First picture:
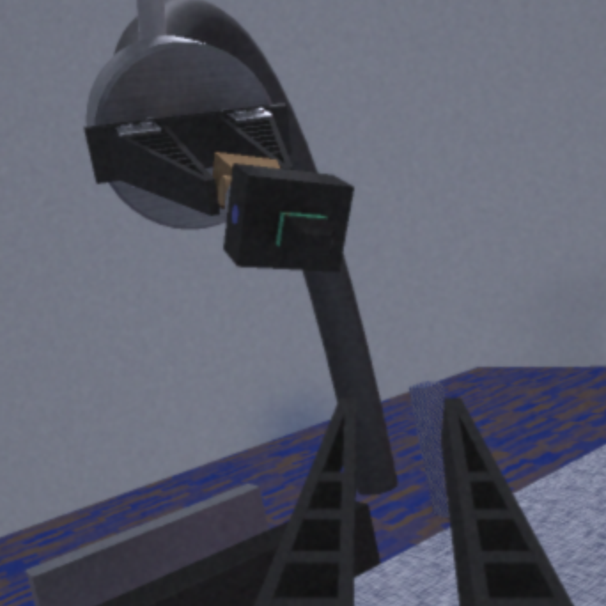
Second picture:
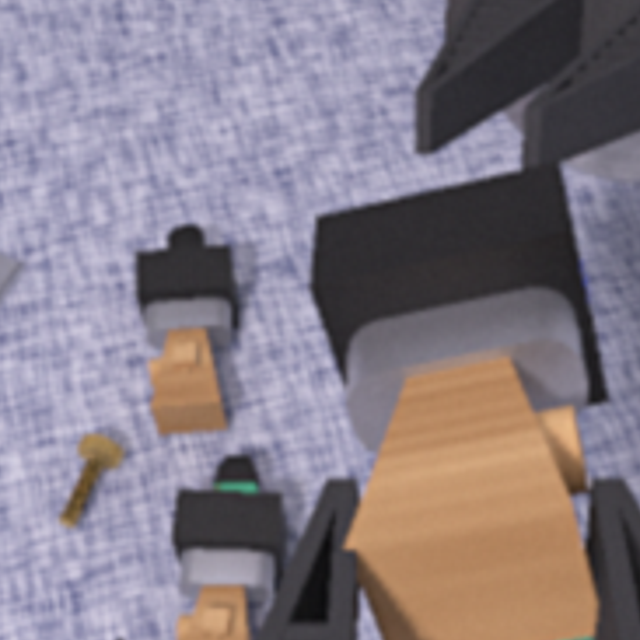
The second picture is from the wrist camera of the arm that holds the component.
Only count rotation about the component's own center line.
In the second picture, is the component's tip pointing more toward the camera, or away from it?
Away

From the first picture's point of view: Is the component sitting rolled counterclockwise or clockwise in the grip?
Clockwise
